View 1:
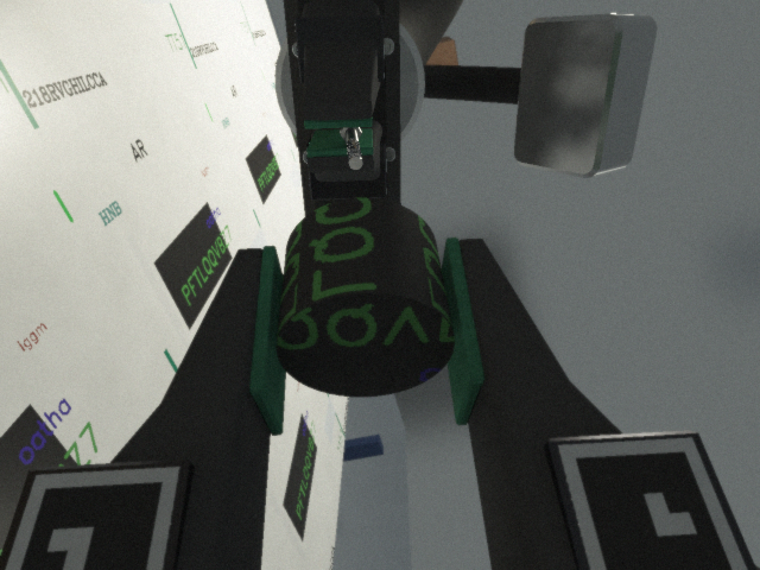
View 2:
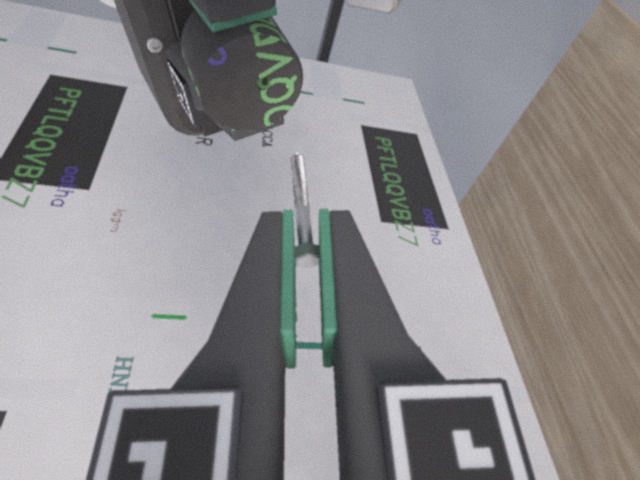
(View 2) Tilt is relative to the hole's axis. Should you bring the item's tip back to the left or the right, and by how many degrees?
The left, 16°
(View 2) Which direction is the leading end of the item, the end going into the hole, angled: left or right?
right
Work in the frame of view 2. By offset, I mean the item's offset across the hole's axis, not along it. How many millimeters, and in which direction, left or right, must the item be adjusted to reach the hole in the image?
1.2 mm, right
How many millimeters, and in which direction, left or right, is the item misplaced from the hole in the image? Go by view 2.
1.2 mm, left
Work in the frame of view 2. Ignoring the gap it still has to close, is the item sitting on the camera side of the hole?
No
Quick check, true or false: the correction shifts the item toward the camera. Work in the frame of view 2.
True
